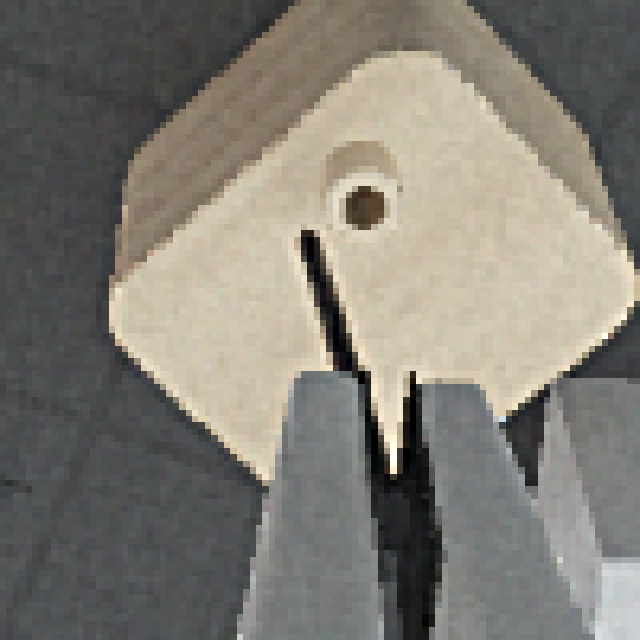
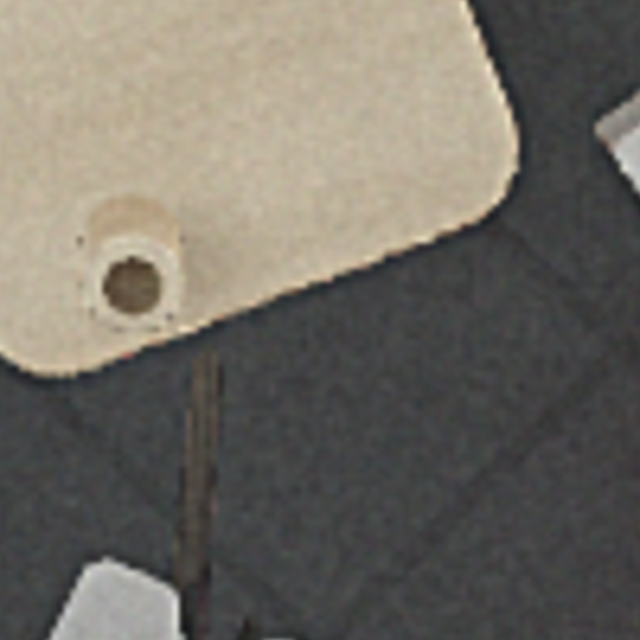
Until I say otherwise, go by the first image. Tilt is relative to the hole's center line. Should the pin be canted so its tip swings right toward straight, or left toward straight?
Right

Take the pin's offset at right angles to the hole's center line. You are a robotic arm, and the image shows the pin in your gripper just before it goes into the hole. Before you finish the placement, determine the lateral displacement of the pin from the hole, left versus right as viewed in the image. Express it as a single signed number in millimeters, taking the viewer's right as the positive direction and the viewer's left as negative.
-6.6 mm
